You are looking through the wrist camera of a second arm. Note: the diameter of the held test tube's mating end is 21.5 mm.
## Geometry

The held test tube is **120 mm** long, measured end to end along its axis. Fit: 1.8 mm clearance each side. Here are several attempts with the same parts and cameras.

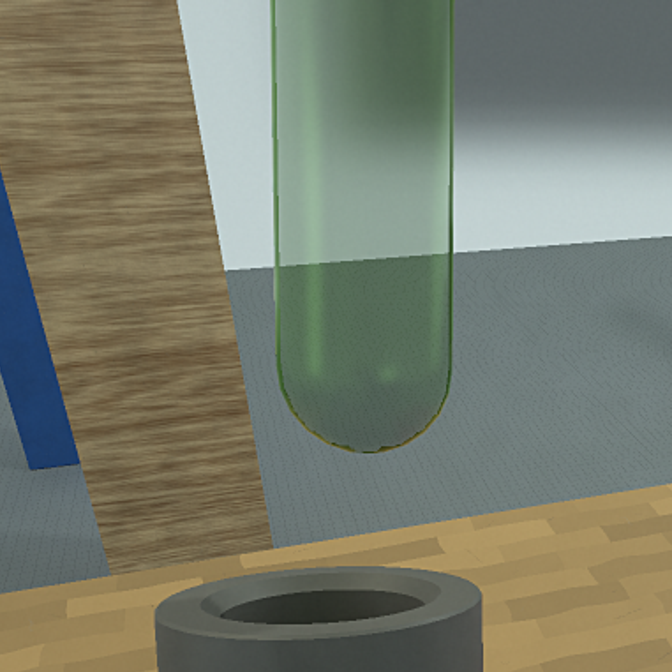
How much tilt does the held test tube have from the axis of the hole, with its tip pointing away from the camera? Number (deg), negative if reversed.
-2
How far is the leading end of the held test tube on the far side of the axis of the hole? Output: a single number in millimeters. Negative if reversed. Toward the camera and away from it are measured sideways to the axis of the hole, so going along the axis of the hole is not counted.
1.9
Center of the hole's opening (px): (324, 595)

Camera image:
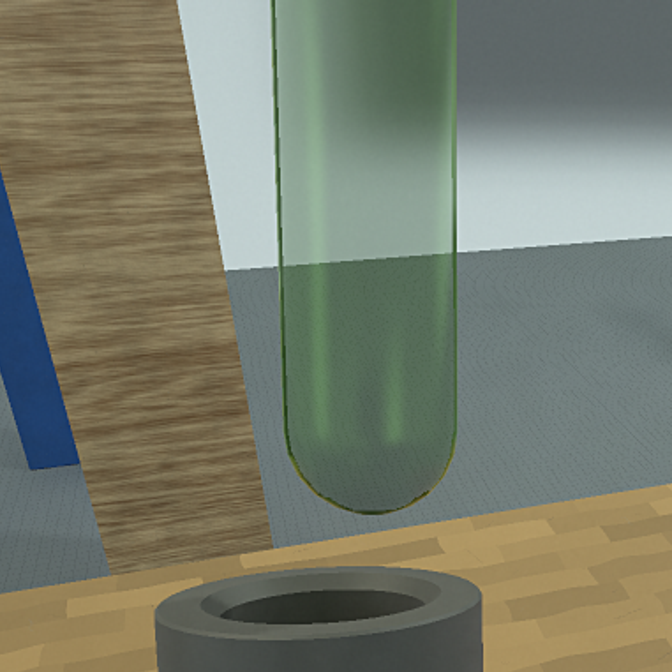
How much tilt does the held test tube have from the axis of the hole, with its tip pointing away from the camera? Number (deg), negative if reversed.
1
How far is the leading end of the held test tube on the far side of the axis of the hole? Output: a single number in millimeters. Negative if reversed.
2.5
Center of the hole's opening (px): (324, 595)

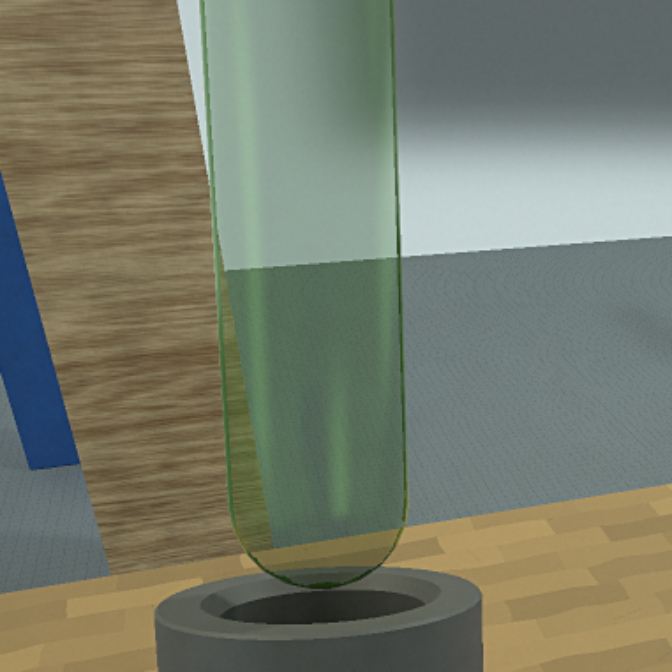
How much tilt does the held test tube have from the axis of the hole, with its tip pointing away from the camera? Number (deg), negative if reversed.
0
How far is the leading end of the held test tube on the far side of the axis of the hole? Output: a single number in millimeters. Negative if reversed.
0.0
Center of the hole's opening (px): (324, 595)
